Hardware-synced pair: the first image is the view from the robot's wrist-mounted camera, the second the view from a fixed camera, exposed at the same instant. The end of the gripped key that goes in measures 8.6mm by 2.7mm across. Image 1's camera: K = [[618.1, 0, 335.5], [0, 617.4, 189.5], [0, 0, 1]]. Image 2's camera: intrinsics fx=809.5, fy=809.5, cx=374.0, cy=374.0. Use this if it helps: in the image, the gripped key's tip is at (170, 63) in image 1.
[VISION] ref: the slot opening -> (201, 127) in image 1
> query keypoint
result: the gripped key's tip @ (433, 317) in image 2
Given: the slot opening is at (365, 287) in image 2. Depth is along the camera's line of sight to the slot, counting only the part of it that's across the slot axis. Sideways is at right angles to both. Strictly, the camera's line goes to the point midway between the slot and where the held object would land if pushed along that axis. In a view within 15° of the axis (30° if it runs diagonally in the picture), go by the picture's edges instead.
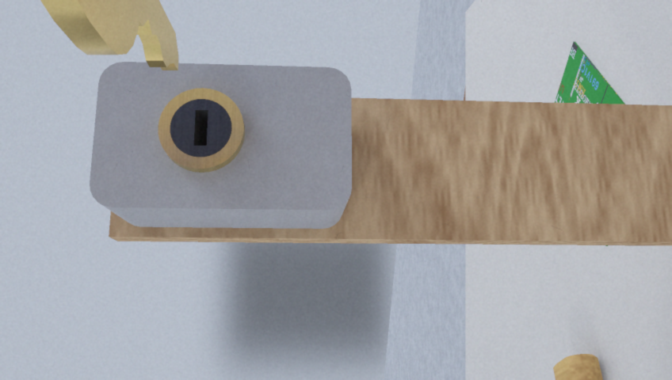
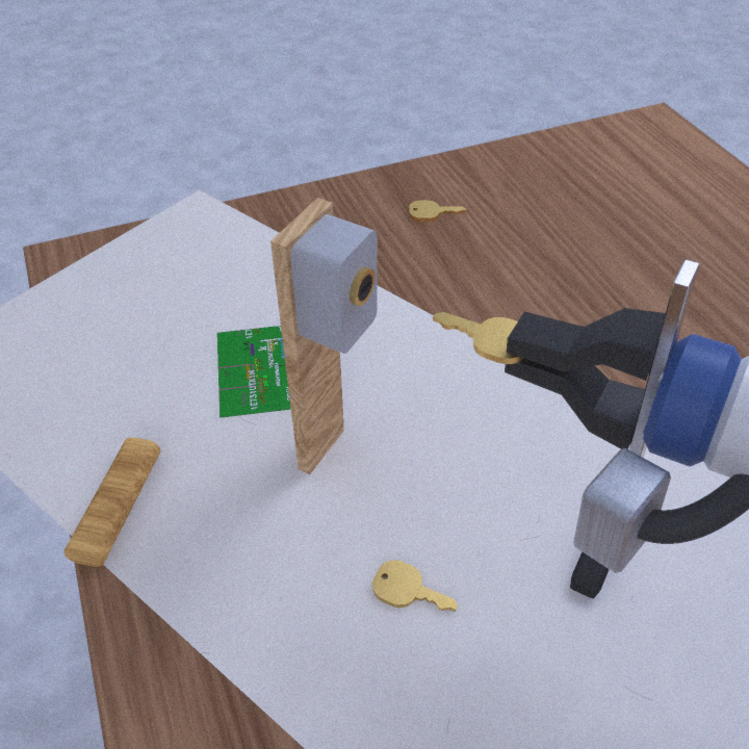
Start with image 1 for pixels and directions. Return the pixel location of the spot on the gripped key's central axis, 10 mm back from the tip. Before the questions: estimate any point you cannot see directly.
(155, 36)
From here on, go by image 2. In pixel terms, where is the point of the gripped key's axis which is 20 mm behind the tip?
(470, 329)
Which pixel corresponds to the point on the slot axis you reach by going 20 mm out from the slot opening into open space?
(399, 300)
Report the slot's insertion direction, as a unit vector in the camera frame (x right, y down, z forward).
[-0.87, -0.36, 0.35]
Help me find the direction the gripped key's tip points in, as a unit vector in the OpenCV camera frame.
[-0.87, -0.32, 0.38]
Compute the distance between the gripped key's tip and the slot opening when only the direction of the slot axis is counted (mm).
40.4 mm
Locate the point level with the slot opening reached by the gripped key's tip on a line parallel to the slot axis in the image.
(363, 290)
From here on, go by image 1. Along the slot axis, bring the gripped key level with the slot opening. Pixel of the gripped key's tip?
(203, 135)
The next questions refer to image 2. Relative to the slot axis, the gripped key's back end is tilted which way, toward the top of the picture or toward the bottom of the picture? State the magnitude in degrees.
Up, 2 degrees
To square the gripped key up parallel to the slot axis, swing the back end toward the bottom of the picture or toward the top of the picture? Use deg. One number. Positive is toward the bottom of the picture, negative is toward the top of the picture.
+2
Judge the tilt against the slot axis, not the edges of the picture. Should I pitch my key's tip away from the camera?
No.
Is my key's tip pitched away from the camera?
Yes.
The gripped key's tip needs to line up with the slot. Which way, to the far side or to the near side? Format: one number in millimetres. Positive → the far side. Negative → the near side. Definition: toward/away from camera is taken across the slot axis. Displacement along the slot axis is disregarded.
+0.8
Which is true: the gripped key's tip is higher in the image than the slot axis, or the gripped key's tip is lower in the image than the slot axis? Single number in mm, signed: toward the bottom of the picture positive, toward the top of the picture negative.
+1.7
